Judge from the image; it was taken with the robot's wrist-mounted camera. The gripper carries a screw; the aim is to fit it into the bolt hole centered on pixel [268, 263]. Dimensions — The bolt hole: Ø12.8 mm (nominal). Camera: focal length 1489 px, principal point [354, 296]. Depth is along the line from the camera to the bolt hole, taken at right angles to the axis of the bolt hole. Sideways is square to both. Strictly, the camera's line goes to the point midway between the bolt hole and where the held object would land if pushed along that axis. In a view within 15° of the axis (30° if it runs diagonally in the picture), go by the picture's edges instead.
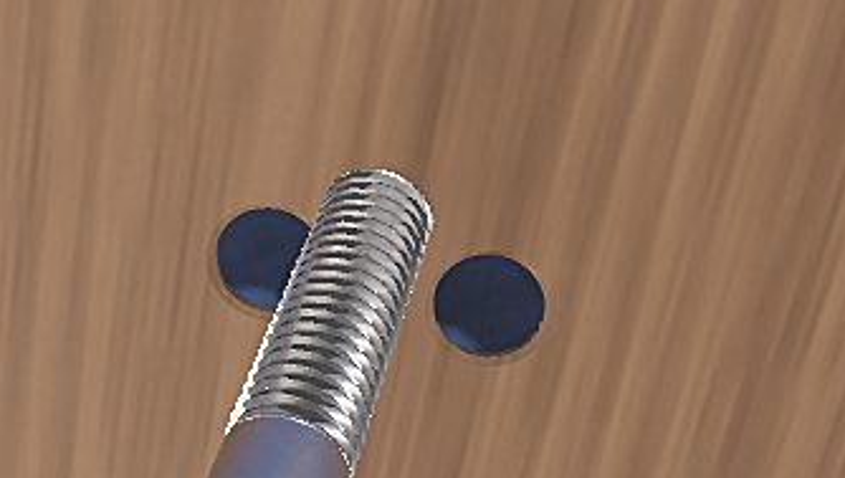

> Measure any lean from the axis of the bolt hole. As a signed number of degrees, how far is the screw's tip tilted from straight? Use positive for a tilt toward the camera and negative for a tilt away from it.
+19°

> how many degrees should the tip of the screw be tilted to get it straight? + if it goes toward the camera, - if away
-19°

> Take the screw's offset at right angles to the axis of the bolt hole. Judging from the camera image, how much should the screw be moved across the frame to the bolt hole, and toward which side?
9.1 mm toward the left

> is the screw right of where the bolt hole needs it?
yes

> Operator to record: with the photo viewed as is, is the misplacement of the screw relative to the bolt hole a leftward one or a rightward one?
Rightward

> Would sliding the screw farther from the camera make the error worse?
No
